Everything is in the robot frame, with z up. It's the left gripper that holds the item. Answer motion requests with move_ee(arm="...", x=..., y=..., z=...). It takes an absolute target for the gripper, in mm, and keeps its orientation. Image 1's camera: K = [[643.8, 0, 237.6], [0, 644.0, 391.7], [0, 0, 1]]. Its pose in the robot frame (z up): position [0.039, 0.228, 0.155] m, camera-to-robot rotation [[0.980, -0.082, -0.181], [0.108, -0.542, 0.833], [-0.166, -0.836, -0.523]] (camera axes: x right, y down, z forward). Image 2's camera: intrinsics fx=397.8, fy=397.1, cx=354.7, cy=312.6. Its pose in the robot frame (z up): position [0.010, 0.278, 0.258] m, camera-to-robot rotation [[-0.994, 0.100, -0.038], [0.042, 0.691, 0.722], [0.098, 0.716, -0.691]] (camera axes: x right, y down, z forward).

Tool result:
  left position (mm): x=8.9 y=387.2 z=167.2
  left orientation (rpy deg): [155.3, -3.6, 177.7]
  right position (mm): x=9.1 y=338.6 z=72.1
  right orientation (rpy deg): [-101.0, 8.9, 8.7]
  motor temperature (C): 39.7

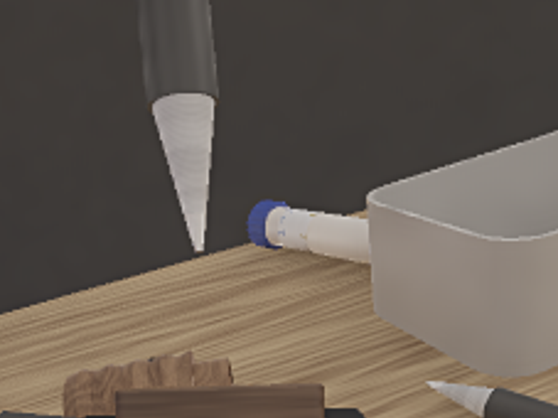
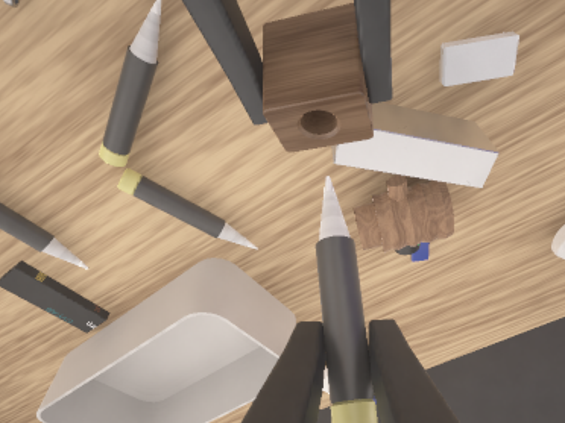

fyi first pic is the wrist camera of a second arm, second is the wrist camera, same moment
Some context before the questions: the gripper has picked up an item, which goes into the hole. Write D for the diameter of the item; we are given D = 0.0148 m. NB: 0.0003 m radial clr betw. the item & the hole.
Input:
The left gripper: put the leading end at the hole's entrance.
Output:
move_ee(arm="left", x=10.3, y=377.7, z=140.2)

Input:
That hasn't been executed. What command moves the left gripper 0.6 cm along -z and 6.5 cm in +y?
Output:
move_ee(arm="left", x=8.9, y=452.2, z=161.2)
